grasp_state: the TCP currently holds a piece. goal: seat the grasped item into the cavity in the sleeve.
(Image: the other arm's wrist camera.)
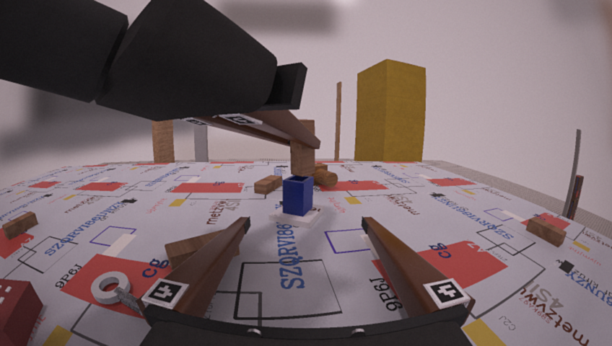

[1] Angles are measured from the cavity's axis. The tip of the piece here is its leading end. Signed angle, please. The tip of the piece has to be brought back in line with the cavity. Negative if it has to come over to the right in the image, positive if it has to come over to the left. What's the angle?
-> 2°
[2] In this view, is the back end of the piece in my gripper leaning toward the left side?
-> Yes
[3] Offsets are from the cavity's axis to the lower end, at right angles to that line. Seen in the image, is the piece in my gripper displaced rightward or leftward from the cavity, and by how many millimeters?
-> Rightward, 4.2 mm
